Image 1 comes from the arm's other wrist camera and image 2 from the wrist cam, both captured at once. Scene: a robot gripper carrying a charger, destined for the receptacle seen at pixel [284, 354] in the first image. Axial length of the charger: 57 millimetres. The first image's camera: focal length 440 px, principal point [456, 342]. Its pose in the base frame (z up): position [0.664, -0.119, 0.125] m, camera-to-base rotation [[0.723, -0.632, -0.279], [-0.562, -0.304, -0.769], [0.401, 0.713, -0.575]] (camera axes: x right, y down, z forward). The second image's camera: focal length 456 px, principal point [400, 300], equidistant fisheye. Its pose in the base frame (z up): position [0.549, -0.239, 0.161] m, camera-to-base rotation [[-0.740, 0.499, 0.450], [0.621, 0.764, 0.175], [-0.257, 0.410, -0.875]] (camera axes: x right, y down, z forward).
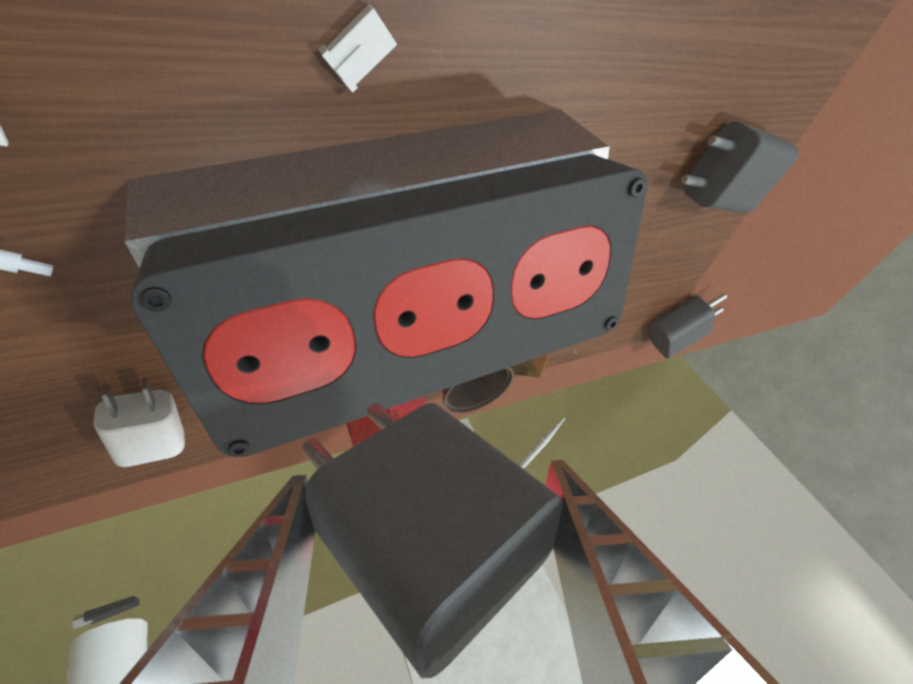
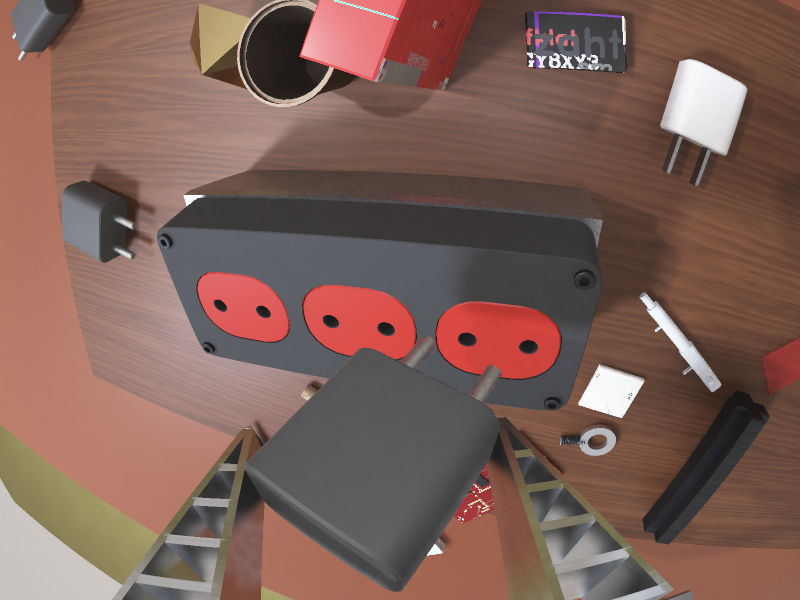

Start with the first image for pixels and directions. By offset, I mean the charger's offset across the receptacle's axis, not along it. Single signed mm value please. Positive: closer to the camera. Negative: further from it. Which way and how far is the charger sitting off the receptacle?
-13

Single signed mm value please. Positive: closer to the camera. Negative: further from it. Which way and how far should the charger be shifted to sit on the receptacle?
13

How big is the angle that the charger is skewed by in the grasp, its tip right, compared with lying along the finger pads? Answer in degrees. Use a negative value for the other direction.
-38

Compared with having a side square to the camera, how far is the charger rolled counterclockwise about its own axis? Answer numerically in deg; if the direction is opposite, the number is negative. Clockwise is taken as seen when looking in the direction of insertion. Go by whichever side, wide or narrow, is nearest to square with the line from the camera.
-22

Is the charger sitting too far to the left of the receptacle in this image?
No

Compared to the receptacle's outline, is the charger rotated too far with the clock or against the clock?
with

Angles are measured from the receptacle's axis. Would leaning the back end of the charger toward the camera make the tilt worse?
Yes

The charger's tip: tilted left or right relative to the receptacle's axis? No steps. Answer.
Left

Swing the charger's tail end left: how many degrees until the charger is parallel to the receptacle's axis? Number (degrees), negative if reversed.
19

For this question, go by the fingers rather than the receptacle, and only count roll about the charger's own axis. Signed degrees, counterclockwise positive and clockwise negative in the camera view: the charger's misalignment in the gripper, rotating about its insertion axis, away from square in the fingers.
2°
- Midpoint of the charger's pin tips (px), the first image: [342, 425]
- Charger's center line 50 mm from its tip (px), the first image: [475, 559]
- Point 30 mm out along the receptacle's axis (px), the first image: [299, 428]
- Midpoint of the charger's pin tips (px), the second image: [461, 355]
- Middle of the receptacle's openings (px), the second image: [497, 343]
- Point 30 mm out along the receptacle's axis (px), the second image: [486, 422]
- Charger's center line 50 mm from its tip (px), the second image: [338, 509]
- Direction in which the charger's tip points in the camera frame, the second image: [0.55, -0.55, 0.62]
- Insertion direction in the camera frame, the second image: [0.25, -0.62, 0.75]
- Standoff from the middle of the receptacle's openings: 2.0 cm
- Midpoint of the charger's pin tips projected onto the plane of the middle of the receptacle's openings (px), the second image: [471, 306]
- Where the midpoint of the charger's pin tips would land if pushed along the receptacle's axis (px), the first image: [328, 380]
